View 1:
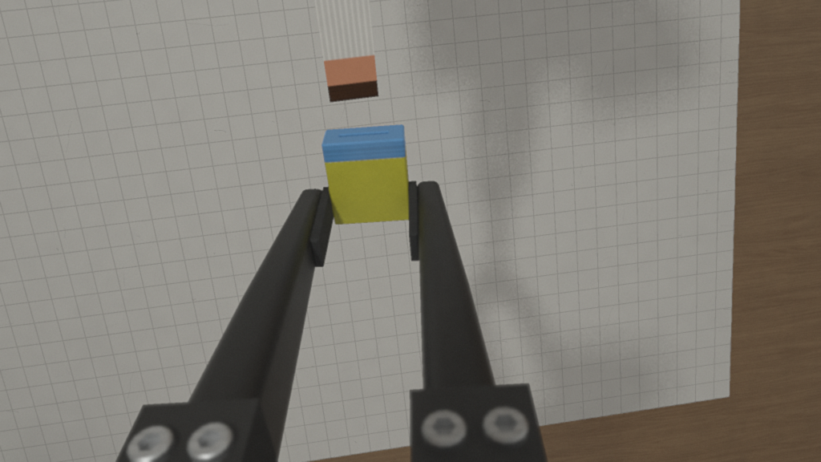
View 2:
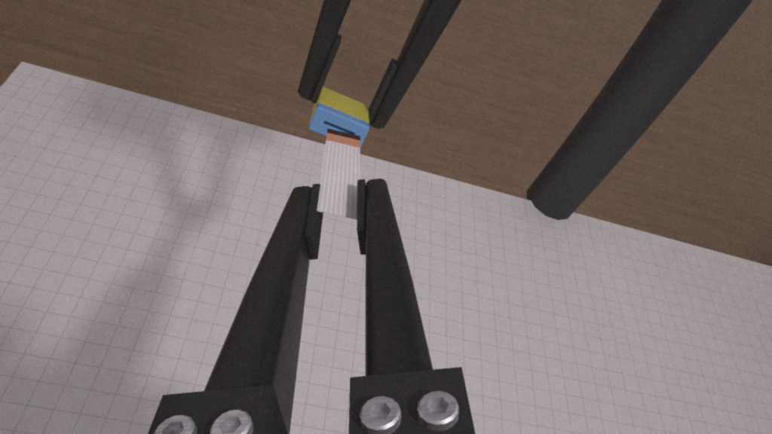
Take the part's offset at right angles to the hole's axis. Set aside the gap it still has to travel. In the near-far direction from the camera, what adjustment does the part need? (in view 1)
Move it farther from the camera.

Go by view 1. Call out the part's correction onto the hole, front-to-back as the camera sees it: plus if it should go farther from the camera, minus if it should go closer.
+3.3 mm

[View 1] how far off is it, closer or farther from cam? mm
closer, 3.3 mm

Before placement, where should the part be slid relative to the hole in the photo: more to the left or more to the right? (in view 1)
It should be slid more to the right.

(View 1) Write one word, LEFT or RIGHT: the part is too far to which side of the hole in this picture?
LEFT

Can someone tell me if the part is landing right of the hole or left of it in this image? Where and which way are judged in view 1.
It's landing left of it.

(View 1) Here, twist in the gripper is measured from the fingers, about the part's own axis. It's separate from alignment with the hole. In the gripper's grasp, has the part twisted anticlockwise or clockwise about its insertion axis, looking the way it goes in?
Clockwise

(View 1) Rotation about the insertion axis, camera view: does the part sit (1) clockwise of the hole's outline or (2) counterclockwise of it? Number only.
2

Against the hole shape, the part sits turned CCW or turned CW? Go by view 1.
CCW

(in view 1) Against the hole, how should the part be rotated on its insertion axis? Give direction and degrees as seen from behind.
Clockwise 9°
